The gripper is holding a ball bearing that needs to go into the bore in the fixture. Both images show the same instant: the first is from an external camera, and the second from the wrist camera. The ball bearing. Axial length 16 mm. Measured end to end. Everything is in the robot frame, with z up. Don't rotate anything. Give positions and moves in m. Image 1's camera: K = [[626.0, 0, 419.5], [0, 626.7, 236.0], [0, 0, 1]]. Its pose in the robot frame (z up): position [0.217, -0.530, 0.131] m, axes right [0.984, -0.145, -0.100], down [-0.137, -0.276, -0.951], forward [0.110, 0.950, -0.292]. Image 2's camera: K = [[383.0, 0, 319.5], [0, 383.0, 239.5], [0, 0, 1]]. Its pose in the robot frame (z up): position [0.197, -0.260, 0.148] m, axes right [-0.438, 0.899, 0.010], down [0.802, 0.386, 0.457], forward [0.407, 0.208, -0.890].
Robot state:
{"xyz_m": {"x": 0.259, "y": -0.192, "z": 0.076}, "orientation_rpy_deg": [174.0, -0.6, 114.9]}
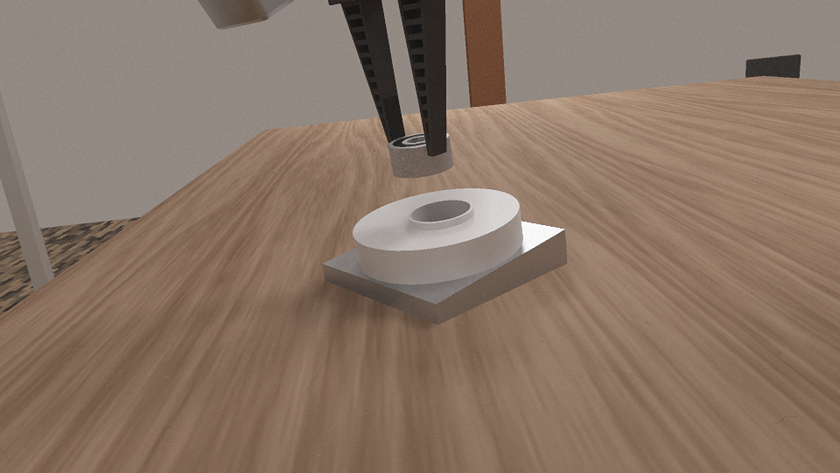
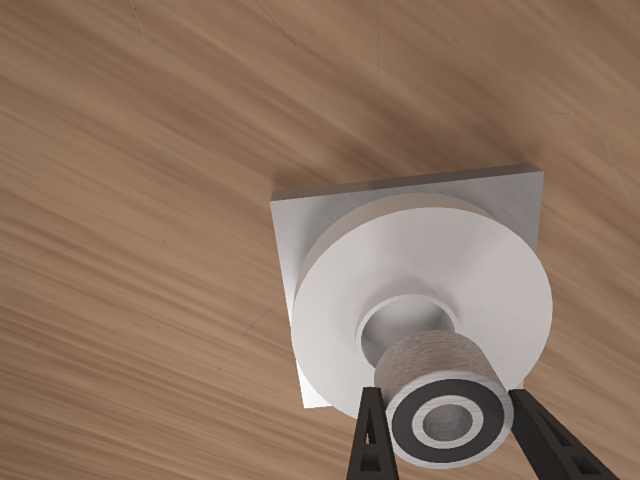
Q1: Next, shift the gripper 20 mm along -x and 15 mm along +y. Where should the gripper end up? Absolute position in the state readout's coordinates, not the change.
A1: {"x": 0.239, "y": -0.177, "z": 0.076}
